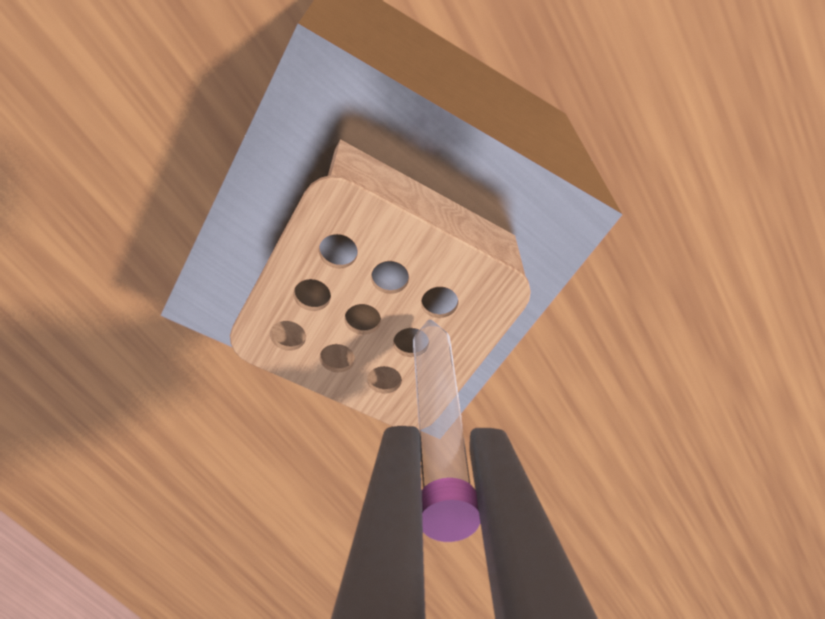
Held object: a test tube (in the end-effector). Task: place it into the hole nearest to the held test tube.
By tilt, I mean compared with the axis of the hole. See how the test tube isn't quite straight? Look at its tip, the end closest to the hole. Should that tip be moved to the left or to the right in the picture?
Right
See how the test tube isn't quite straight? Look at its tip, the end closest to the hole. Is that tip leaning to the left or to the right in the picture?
Left
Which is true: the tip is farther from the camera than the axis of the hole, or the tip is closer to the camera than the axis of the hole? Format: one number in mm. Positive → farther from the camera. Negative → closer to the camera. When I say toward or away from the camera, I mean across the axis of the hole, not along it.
1
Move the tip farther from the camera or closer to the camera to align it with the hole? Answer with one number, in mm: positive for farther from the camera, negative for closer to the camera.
-1
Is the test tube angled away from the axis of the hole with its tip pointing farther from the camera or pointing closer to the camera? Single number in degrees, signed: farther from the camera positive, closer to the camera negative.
0
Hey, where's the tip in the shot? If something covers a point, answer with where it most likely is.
[429, 323]
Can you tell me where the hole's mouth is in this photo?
[439, 302]
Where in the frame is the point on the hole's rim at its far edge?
[440, 318]
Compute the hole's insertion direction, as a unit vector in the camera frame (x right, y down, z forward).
[0.00, -0.54, 0.84]
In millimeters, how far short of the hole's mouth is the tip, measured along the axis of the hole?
8 mm
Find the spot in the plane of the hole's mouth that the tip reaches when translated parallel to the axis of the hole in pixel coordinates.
[429, 304]
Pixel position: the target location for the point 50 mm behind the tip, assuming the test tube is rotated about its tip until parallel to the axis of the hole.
[434, 475]
